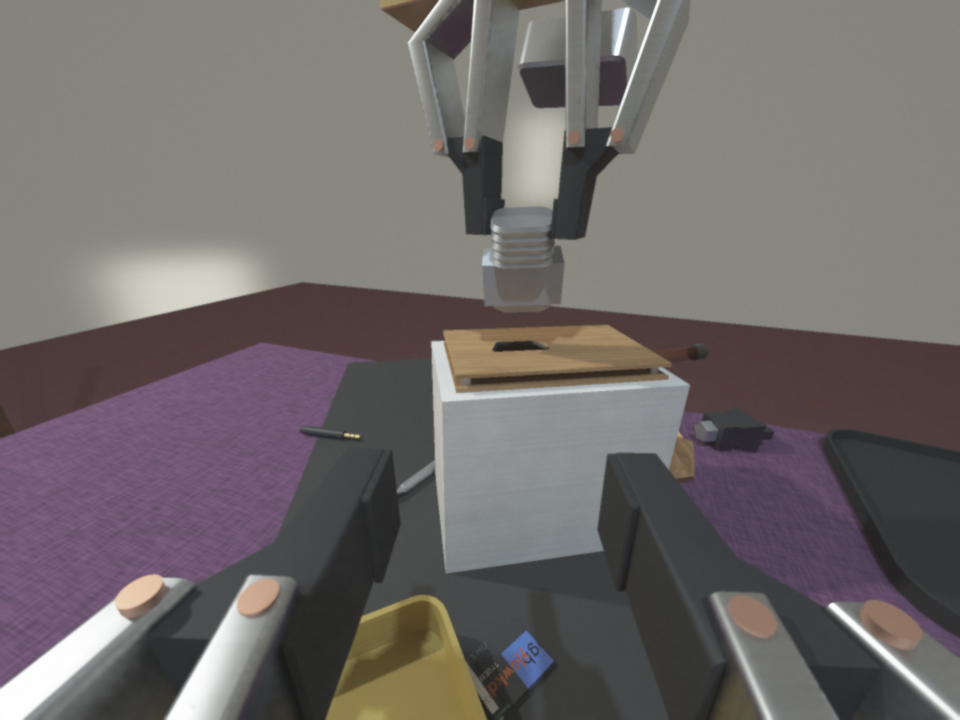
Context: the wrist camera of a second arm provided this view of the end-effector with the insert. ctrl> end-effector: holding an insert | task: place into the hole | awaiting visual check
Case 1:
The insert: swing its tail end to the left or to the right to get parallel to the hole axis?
right
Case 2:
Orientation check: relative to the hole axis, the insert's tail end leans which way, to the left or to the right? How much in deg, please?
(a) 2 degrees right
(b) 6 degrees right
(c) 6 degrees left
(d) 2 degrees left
d
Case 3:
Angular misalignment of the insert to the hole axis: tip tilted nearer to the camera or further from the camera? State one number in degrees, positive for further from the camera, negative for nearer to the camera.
21
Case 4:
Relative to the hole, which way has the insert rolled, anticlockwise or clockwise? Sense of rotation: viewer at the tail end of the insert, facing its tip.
clockwise
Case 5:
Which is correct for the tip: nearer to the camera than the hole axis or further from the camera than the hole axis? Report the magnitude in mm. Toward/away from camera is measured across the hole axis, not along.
further, 2 mm
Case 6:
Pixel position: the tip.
(521, 307)
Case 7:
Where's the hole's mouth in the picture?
(518, 345)
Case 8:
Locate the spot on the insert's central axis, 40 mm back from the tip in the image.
(522, 231)
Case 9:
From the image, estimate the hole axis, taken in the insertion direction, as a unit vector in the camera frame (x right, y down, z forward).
[-0.02, 0.93, 0.37]
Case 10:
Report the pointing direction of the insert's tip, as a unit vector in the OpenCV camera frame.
[0.06, 0.74, 0.67]
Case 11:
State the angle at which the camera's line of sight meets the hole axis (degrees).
70 degrees
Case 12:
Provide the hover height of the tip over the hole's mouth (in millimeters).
20 mm
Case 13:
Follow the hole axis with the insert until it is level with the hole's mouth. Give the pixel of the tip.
(519, 344)
